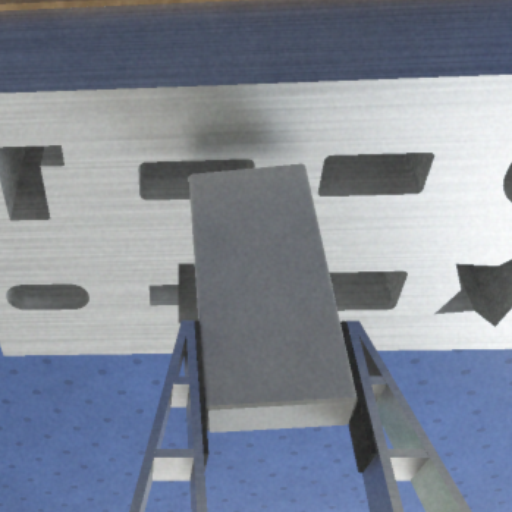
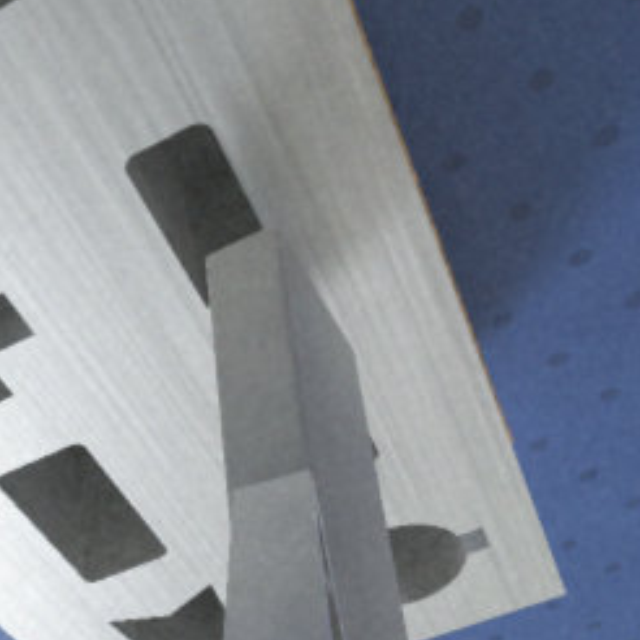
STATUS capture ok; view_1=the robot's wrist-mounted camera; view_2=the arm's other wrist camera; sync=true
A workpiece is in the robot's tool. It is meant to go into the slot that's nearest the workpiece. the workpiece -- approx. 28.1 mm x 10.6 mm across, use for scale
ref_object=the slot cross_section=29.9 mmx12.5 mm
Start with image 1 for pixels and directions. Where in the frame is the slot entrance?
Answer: [195, 180]
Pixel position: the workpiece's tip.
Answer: [246, 183]
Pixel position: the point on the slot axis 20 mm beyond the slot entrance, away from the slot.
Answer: [198, 231]
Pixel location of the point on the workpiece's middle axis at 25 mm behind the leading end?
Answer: [257, 260]
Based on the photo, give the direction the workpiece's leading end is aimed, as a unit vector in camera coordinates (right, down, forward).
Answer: [0.00, -0.81, 0.58]
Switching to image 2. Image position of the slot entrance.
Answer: [208, 223]
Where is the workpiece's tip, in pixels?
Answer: [282, 305]
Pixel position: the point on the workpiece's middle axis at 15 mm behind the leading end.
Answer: [293, 384]
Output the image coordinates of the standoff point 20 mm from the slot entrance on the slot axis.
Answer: [229, 318]
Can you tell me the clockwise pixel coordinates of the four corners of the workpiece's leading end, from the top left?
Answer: [208, 256], [272, 225], [350, 351], [291, 375]
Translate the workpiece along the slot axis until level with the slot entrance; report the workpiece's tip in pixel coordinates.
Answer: [272, 269]
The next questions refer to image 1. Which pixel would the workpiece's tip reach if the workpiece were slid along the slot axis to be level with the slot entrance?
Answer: [243, 163]
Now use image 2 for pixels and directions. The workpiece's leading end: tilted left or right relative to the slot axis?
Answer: Right
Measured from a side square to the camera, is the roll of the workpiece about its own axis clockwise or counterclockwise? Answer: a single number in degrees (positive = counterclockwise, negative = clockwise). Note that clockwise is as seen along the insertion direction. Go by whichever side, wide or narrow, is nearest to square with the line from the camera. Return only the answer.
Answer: 18.5
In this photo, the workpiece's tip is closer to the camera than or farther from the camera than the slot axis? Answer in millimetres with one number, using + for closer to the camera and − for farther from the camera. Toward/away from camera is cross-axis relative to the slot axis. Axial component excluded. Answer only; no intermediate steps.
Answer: -10.9
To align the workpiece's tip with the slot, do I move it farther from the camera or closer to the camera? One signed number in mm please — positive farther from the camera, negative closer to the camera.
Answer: -10.9
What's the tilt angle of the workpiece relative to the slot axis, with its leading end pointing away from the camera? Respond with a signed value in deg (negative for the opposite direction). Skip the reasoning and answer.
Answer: -2.1
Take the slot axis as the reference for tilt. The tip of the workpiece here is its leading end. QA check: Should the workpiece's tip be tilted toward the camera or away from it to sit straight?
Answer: The tip should be tilted 2.1° away from the camera.
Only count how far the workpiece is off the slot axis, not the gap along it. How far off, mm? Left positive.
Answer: -7.1 mm
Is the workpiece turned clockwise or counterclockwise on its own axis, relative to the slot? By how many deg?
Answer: 4.1 deg counterclockwise
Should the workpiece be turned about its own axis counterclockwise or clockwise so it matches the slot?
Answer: Clockwise
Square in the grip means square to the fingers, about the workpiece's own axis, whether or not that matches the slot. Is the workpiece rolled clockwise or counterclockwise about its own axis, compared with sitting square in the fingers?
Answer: Counterclockwise
